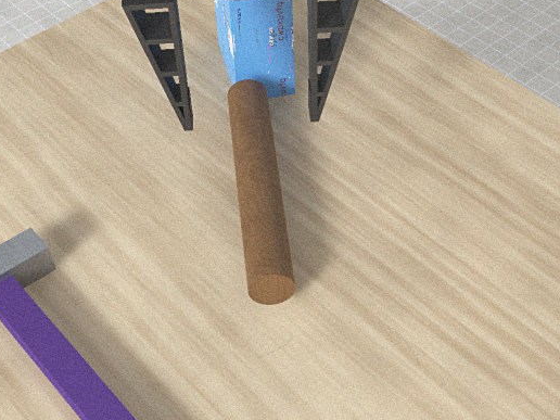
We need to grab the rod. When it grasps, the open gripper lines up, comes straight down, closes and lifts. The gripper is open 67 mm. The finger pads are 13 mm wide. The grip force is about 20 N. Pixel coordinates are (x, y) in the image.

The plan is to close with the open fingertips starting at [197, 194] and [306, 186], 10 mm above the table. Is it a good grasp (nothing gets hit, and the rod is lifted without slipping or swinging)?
Yes.
